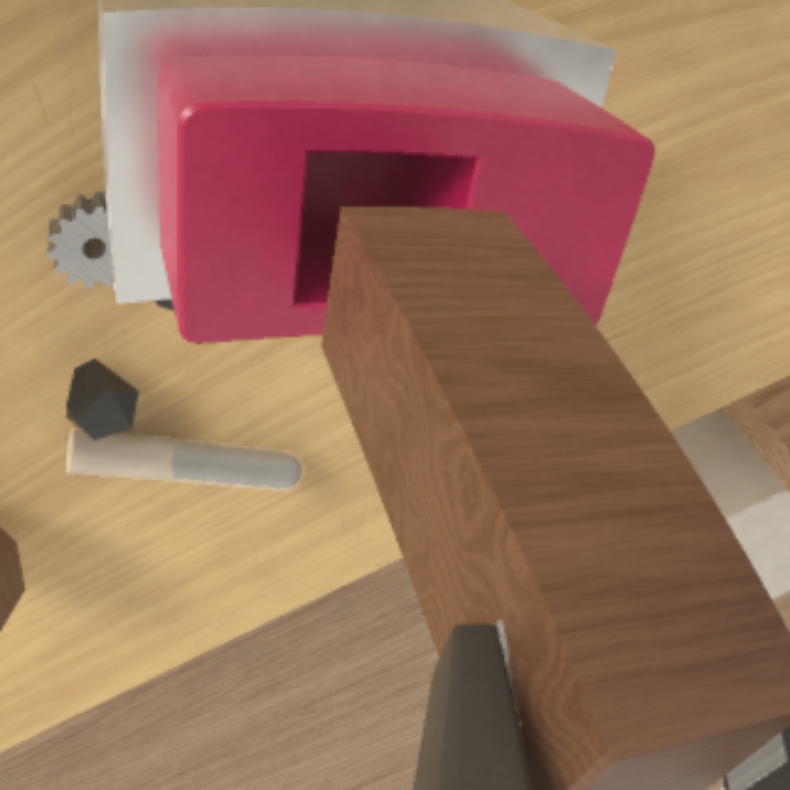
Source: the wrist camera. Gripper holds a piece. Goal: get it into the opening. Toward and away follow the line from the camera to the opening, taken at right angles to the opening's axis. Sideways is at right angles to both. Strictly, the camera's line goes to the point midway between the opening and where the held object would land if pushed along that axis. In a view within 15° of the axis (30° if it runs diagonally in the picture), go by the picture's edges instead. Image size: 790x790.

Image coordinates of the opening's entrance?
[385, 232]
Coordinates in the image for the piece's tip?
[409, 275]
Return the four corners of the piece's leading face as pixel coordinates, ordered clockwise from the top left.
[344, 208], [496, 213], [461, 334], [325, 338]
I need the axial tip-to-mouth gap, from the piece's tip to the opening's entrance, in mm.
18.2 mm
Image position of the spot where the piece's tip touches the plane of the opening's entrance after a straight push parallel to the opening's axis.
[384, 241]
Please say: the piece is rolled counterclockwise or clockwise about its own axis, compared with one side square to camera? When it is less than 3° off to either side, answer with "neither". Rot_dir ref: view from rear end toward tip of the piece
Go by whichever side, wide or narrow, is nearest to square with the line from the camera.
Clockwise
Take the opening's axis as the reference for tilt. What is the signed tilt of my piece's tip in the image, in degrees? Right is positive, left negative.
3°
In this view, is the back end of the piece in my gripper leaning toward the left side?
Yes
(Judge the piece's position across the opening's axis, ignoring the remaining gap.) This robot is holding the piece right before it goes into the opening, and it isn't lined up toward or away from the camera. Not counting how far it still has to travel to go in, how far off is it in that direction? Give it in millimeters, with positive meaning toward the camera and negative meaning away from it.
-2.2 mm
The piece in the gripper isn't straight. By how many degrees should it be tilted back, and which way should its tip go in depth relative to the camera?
3°, tip away from the camera
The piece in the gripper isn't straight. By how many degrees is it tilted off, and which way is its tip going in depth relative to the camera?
3°, tip toward the camera
